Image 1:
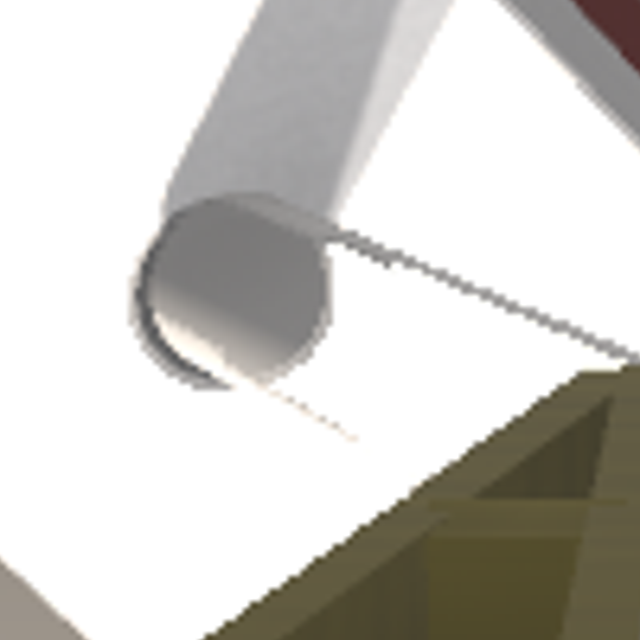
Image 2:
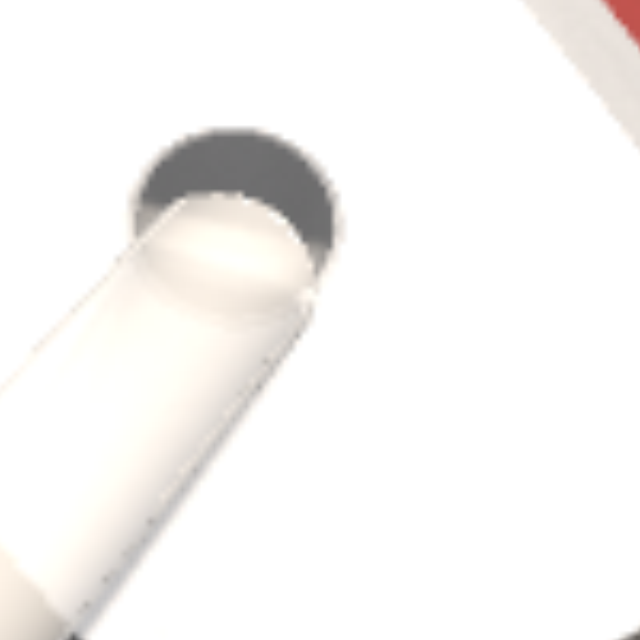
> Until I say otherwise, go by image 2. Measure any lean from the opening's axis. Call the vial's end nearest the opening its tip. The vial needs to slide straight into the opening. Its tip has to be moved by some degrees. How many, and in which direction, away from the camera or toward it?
6.3 degrees, away from the camera.
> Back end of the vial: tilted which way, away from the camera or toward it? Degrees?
Away from the camera, 6.3°
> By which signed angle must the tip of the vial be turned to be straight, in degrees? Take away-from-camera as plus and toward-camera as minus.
+6.3°
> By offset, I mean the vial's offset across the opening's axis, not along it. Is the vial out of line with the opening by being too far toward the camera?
No
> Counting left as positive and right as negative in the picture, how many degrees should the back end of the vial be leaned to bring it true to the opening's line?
-19.5°
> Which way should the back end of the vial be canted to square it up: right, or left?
It should be canted right.
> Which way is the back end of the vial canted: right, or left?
It's canted left.
